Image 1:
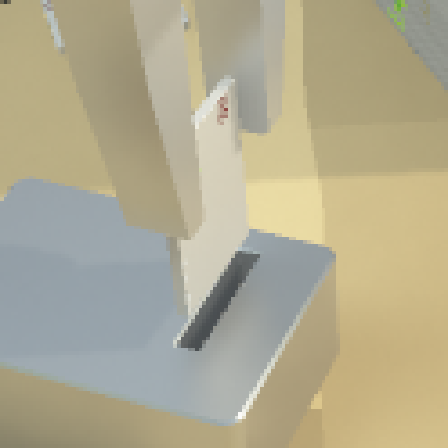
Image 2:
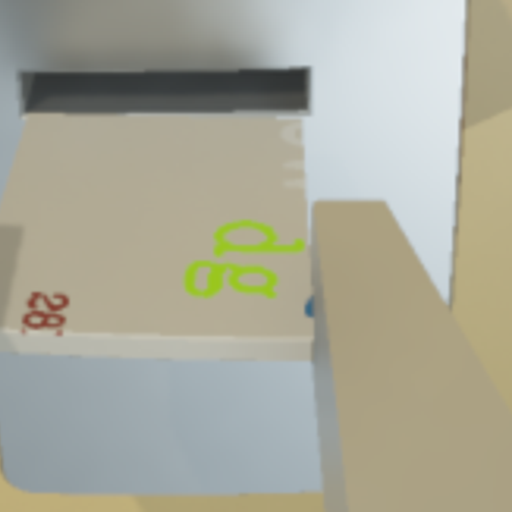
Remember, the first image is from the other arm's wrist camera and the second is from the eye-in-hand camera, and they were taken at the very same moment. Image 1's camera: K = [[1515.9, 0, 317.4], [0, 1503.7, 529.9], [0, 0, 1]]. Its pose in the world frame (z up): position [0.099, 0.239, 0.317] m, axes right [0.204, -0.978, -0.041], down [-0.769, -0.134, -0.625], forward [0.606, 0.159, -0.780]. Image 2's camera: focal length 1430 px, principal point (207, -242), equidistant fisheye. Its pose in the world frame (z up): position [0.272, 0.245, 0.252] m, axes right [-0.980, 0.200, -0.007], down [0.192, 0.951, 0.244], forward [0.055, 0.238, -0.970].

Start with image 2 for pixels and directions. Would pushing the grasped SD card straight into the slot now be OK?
Yes. It's lined up and straight, so push it straight in.
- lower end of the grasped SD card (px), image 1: (214, 274)
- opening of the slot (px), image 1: (218, 297)
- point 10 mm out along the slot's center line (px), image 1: (213, 254)
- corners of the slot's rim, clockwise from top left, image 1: (237, 248), (259, 253), (198, 349), (175, 343)
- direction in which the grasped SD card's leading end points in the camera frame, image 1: [0.03, 0.64, 0.76]
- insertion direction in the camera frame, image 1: [0.04, 0.63, 0.78]
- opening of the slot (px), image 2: (164, 94)
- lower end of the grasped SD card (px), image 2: (164, 125)
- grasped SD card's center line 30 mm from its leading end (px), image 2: (139, 331)
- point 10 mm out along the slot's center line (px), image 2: (160, 148)
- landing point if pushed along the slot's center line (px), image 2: (166, 96)
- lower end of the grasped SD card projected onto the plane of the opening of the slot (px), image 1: (217, 298)
